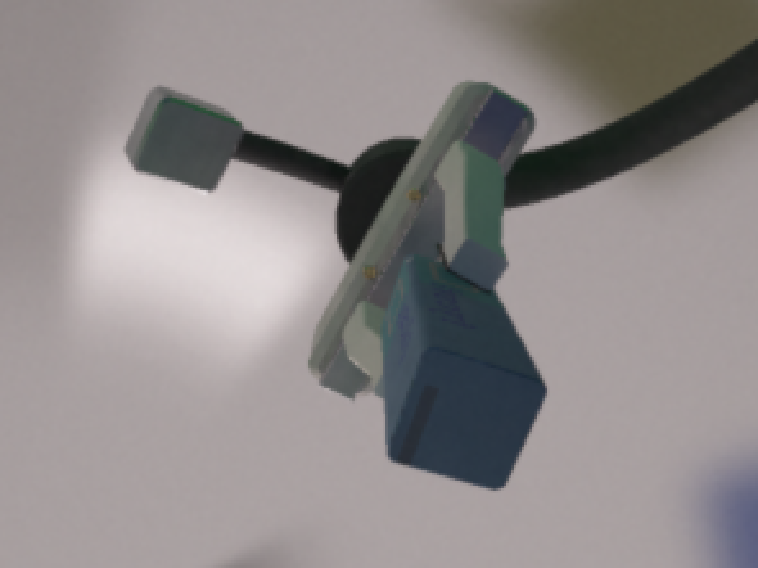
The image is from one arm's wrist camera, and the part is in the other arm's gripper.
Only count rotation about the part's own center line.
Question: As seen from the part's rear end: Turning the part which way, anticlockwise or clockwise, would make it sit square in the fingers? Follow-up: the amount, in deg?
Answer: Anticlockwise, 11°

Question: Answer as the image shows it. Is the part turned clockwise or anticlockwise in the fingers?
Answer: Anticlockwise

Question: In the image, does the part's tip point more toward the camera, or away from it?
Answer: Toward
